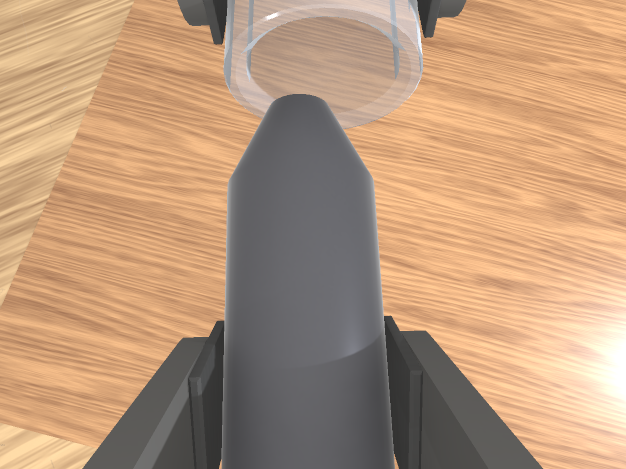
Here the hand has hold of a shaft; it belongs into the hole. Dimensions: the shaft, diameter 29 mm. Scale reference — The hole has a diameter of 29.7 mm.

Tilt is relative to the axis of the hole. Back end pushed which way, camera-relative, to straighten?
Toward the camera.

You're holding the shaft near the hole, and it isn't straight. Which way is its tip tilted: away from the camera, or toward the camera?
toward

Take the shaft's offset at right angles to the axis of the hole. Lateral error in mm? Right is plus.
-4.9 mm

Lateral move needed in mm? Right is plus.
4.9 mm

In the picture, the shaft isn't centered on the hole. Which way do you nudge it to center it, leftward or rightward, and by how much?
Rightward, 4.9 mm

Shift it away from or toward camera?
Toward

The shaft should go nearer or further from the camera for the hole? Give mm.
Nearer, 7.7 mm.
